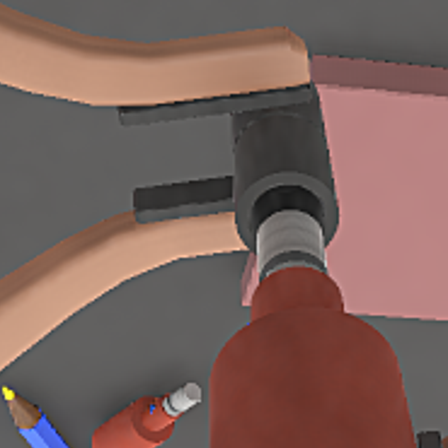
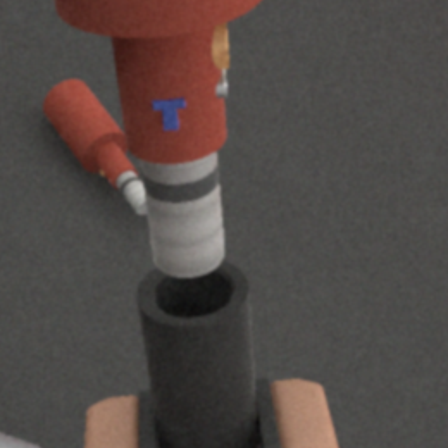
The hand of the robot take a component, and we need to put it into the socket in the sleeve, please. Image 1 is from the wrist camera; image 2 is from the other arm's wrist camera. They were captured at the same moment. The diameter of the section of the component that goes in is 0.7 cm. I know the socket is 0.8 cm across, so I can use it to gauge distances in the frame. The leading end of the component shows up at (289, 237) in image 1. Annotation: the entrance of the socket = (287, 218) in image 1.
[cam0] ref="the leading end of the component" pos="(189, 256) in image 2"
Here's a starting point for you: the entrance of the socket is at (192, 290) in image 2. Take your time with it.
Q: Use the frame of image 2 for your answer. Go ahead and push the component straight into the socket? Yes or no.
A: Yes. It's lined up and straight, so push it straight in.
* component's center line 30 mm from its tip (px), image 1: (307, 409)
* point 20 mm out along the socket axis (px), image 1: (298, 320)
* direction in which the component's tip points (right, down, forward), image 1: [-0.05, -0.54, 0.84]
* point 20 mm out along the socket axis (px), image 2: (173, 112)
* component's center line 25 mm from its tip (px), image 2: (162, 13)
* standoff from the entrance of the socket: 4.2 mm
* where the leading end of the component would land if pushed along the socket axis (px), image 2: (192, 290)
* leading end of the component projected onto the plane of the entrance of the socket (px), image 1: (287, 218)
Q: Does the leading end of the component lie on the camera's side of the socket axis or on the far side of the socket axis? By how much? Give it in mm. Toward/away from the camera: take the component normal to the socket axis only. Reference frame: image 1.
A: 0.0 mm
